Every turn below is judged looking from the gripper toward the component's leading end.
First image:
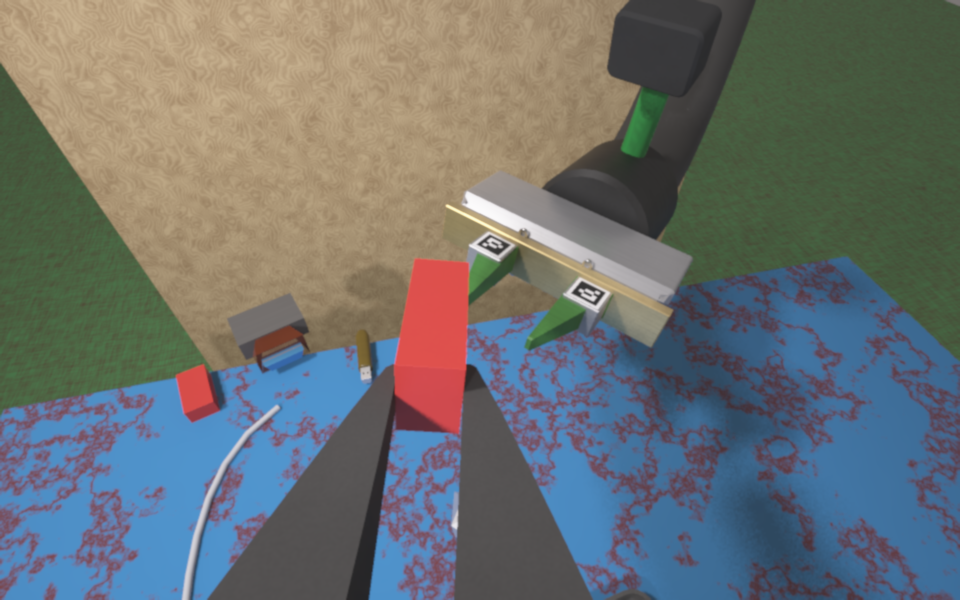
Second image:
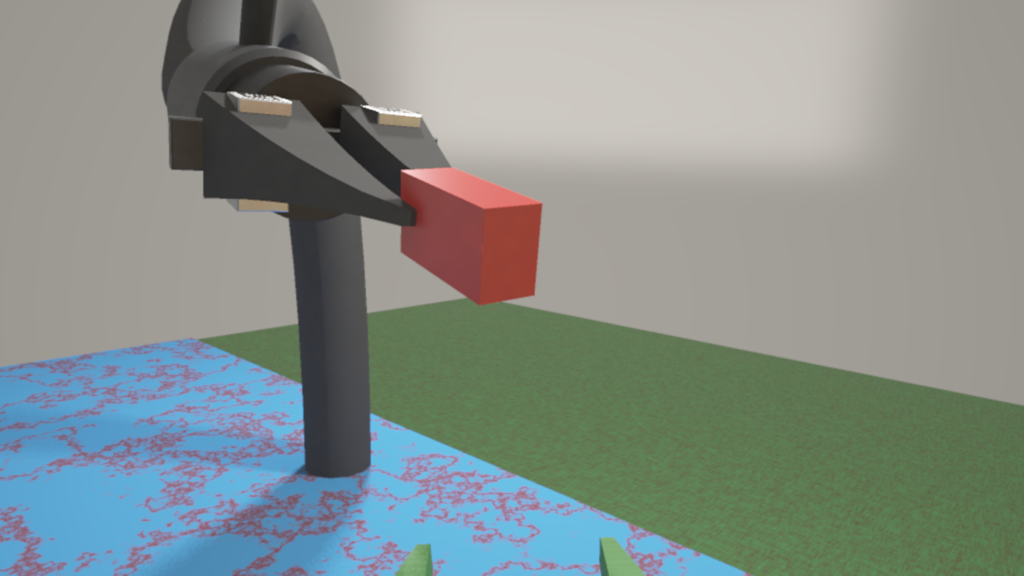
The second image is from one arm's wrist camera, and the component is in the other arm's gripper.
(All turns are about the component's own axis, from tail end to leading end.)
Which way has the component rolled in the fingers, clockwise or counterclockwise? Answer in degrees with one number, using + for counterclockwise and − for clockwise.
-5
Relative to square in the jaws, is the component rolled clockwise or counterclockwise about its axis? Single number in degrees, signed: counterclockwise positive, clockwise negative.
-5
